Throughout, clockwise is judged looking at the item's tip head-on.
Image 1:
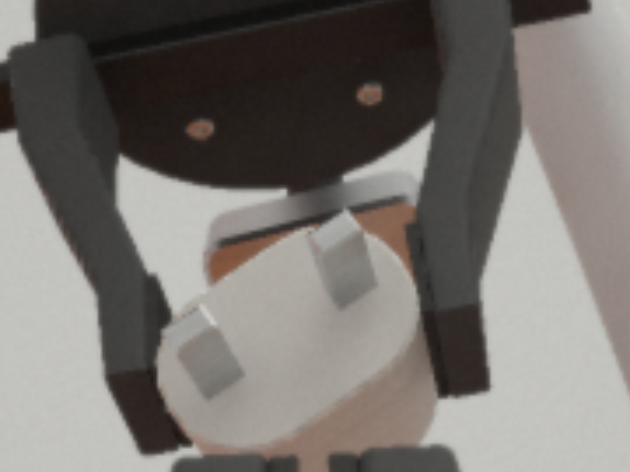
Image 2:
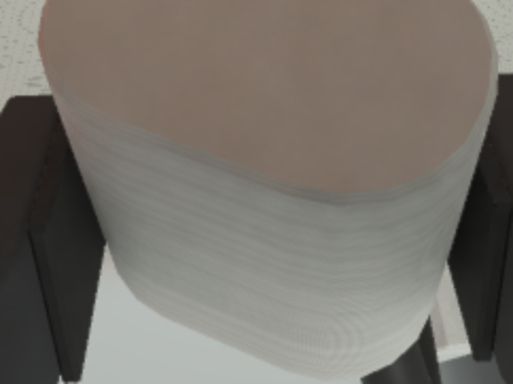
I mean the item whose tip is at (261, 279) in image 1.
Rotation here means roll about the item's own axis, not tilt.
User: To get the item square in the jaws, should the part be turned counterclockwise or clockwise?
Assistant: Clockwise
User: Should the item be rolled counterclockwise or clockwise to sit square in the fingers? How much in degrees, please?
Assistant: 25° clockwise
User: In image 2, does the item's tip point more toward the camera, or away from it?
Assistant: Away
